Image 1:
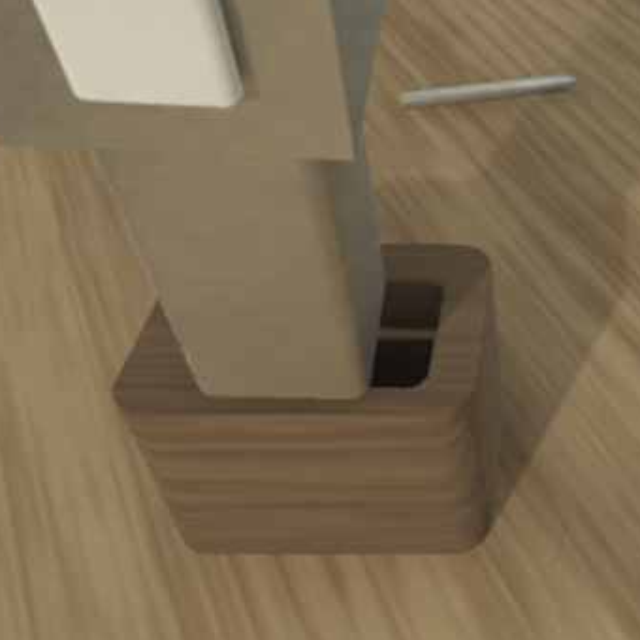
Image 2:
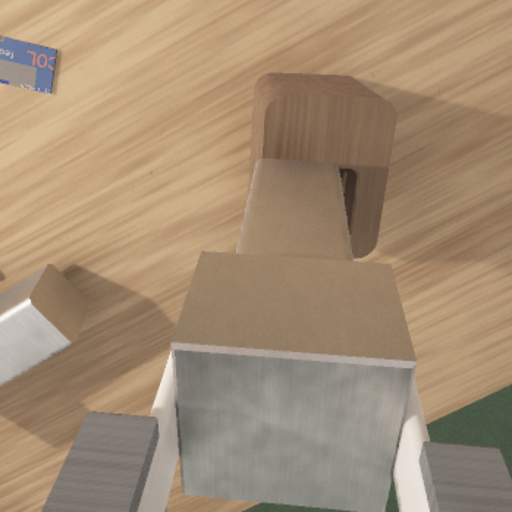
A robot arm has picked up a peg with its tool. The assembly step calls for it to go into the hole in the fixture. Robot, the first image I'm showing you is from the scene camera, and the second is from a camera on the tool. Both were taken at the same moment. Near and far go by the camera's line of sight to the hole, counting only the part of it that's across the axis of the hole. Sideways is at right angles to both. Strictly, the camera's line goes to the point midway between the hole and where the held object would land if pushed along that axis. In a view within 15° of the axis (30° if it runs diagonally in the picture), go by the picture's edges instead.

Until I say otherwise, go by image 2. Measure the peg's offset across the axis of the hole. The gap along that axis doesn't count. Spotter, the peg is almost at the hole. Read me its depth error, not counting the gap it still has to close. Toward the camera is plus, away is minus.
+15.0 mm
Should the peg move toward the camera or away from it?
away
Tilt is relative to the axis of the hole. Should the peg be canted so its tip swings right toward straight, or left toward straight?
Left
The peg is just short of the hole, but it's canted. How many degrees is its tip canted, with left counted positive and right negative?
-11.3°
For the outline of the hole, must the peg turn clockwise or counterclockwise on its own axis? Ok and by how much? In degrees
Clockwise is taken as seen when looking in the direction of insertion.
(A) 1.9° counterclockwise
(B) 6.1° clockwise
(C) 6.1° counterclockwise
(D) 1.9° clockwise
D
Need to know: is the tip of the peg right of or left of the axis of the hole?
left
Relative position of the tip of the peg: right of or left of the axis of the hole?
left
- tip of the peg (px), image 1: (296, 328)
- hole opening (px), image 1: (360, 329)
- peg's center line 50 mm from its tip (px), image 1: (253, 175)
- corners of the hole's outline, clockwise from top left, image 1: (301, 278), (445, 279), (425, 385), (263, 384)
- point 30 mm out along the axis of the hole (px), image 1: (339, 235)
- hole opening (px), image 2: (316, 204)
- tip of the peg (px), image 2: (295, 197)
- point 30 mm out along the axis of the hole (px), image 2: (330, 235)
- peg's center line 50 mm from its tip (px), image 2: (292, 264)
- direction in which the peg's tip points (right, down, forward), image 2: [0.08, -0.41, 0.91]
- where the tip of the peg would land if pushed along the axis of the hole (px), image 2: (290, 185)
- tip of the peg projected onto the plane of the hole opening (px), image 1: (307, 368)
